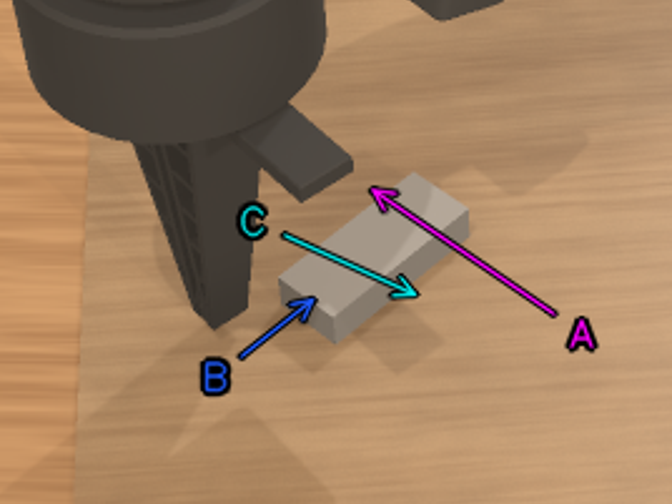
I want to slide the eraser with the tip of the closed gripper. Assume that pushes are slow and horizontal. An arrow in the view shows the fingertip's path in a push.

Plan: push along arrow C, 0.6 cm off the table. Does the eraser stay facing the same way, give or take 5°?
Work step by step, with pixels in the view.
The push goes from (284, 235) to (414, 294).
In the view, it goes mostly right.
The center of mass is at (375, 256).
The push's line passes below the center of mass.
Pushing right, below the center of mass, turns it counterclockwise.
Answer: No
